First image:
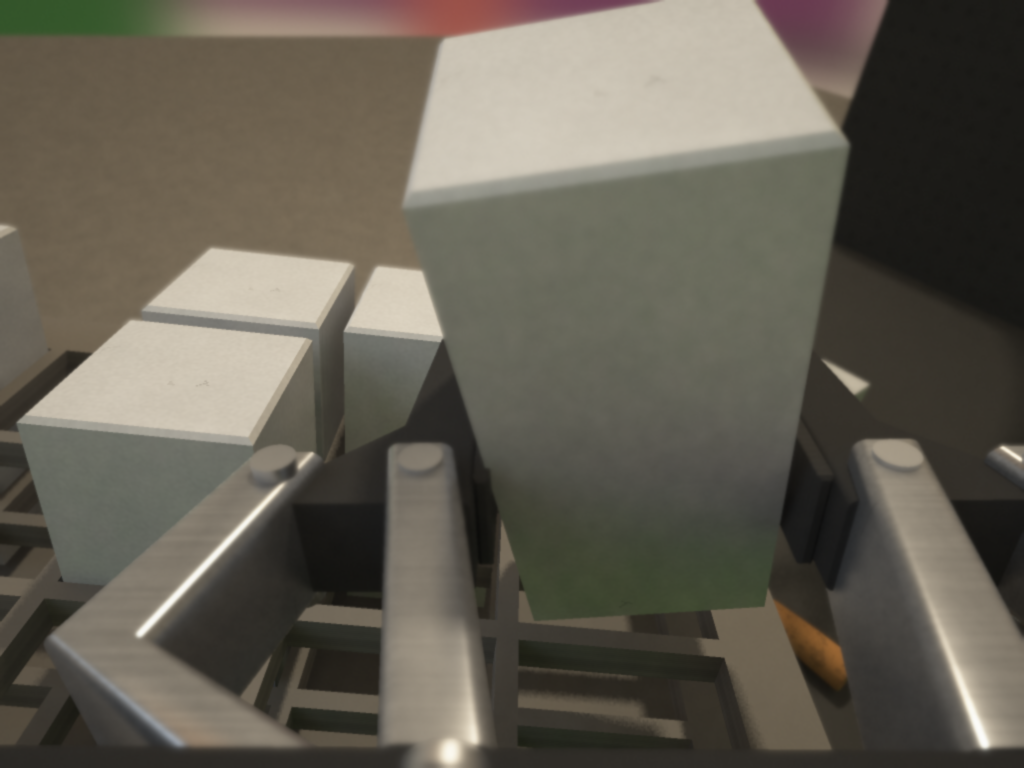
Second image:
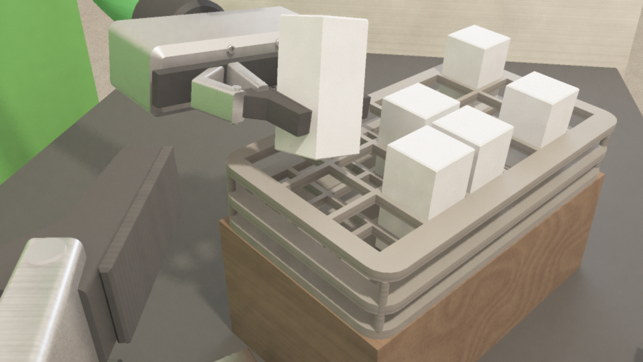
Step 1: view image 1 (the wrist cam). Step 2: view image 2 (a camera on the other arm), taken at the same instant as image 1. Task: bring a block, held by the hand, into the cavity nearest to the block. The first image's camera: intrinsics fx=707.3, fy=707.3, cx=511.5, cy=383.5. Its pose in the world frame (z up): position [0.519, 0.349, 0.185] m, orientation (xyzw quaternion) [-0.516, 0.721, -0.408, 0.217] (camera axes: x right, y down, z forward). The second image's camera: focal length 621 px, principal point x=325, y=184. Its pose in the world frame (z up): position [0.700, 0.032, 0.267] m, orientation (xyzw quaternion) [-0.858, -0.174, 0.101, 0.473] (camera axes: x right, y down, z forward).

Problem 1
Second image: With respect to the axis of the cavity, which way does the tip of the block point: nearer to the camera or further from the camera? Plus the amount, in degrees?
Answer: Nearer, 22°

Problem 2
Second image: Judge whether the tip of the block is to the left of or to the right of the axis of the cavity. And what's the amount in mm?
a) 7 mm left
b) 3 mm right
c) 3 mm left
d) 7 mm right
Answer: a

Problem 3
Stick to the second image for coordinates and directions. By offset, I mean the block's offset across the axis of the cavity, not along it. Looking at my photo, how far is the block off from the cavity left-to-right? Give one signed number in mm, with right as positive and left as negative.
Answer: -7 mm

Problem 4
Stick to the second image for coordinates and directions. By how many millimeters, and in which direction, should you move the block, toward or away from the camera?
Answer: 7 mm toward the camera

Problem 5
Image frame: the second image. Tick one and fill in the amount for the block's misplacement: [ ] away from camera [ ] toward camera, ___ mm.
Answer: Away from camera, 7 mm
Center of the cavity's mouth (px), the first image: x=609, y=557
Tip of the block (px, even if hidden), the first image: x=635, y=520
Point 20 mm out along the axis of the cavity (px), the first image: x=630, y=470
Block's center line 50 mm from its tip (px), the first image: x=614, y=259
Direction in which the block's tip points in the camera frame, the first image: [0.17, 0.69, 0.71]
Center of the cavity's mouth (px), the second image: x=328, y=189
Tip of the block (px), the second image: x=316, y=152
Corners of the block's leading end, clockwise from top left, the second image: x=276, y=150, x=318, y=145, x=356, y=154, x=315, y=160
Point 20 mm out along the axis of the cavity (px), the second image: x=330, y=157
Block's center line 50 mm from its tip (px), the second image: x=322, y=56
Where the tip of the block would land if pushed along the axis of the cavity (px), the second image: x=315, y=180
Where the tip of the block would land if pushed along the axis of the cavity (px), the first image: x=613, y=601
